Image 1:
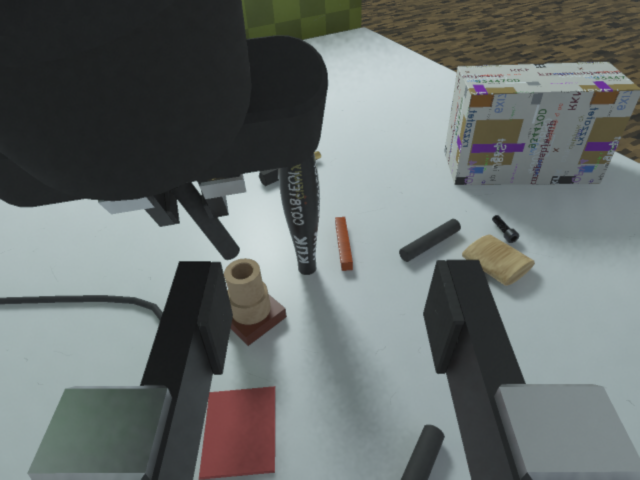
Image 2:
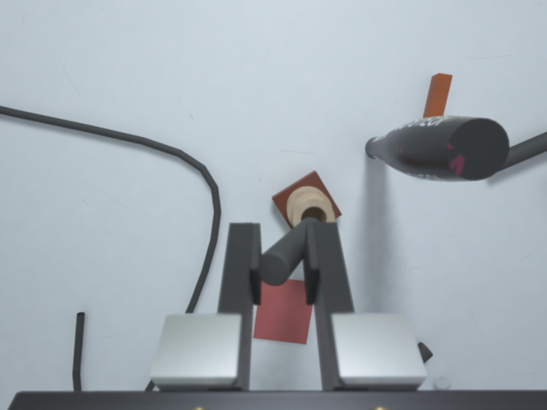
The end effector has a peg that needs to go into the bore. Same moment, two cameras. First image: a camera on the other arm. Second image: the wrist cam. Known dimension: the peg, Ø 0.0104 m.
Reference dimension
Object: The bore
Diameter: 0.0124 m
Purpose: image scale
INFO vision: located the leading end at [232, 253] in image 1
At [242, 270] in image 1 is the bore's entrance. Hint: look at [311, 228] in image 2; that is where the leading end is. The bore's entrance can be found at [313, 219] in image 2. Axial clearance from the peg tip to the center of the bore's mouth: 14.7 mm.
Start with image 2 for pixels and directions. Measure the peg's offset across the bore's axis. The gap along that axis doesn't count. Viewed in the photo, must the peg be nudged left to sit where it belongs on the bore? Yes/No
No
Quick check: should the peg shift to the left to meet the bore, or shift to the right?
It should shift to the right.
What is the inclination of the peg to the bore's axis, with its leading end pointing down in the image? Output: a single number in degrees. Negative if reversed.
+1
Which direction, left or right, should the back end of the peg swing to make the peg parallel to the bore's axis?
Right
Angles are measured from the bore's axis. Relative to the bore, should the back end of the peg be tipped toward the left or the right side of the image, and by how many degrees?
Toward the right side, 18 degrees
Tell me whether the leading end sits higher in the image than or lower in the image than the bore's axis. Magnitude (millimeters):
Lower, 1 mm
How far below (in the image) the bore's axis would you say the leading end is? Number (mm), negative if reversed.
+1
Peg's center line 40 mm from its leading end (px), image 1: [191, 200]
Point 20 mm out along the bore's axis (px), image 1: [235, 244]
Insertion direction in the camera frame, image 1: [0.06, 0.75, 0.66]
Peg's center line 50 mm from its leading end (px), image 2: [274, 266]
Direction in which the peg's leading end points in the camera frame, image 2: [0.32, -0.16, 0.93]
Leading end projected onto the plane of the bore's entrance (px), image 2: [307, 220]
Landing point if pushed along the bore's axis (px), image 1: [236, 272]
